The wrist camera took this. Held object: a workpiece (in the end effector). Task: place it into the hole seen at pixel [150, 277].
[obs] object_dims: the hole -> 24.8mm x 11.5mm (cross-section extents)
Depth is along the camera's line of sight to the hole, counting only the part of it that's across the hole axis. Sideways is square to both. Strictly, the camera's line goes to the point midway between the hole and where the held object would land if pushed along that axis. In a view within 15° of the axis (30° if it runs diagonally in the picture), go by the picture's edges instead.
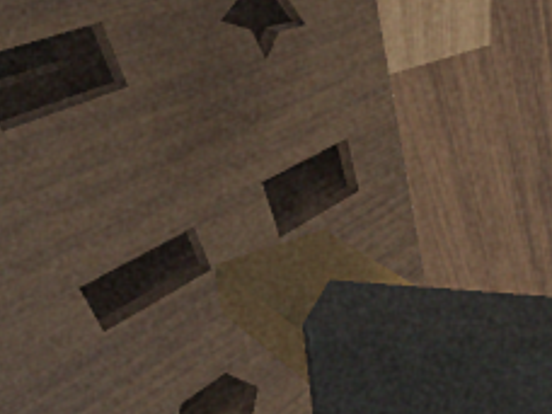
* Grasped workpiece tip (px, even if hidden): [271, 267]
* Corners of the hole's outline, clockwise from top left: [78, 287], [194, 226], [211, 269], [103, 332]
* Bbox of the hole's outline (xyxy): [78, 226, 211, 332]
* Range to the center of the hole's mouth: 16.9 cm
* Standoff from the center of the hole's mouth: 20 mm
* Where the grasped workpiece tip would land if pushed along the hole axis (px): [213, 238]
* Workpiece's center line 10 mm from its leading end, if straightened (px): [303, 283]

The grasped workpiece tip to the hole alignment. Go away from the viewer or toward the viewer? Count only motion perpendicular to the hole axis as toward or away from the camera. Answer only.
Toward

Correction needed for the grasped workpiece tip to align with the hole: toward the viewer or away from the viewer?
Toward

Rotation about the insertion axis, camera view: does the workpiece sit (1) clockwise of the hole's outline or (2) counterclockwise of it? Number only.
1

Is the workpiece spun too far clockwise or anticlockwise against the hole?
clockwise

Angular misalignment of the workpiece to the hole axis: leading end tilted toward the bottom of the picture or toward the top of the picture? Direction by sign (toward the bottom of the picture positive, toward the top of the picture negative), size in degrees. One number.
-6

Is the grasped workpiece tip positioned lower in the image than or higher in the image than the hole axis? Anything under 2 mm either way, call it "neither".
Higher

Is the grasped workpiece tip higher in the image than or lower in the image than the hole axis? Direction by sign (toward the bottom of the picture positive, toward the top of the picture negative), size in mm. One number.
-14
